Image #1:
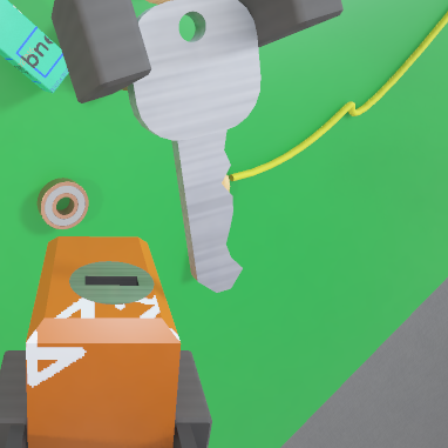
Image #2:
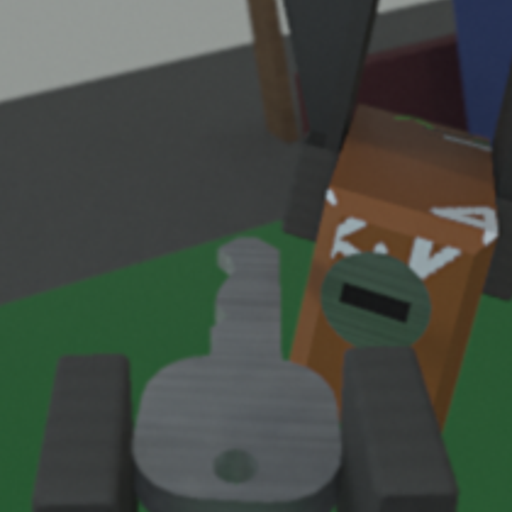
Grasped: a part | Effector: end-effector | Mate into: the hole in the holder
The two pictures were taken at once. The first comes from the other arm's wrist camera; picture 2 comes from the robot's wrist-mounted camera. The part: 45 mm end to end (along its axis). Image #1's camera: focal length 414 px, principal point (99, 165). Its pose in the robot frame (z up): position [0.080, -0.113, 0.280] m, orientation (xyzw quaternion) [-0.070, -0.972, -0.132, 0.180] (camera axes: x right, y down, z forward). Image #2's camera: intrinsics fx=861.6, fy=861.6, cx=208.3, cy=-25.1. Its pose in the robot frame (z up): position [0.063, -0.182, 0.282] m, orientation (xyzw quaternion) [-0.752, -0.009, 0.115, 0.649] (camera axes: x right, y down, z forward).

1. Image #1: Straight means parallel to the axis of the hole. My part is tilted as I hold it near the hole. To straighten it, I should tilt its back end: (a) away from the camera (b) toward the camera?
a
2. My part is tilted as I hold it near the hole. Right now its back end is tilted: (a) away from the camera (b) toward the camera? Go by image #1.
b
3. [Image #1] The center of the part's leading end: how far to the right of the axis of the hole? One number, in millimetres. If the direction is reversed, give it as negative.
18.0
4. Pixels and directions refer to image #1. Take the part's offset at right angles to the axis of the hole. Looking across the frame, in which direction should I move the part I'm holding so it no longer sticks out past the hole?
To the left.
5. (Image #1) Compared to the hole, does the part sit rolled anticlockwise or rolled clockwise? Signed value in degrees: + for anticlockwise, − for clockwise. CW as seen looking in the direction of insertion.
10
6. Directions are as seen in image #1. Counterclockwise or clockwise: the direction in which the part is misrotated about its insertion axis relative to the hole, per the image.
counterclockwise
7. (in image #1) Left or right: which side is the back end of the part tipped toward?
Left
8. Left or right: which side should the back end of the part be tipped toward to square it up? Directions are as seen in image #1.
Right
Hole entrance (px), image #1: (111, 280)
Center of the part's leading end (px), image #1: (220, 286)
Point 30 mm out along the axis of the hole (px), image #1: (117, 103)
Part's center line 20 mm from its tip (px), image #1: (205, 173)
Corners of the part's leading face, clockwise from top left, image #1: (209, 285), (223, 281), (230, 288), (216, 292)
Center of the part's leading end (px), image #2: (247, 246)
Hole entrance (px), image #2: (374, 302)
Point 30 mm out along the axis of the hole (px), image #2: (345, 464)
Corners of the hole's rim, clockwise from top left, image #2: (343, 281), (411, 303), (406, 323), (338, 301)
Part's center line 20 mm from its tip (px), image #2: (242, 336)
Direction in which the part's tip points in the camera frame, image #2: [0.07, -0.20, 0.98]
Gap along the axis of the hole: 0.4 mm
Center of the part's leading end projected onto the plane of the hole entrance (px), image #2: (248, 245)
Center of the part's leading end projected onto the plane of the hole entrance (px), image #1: (219, 289)
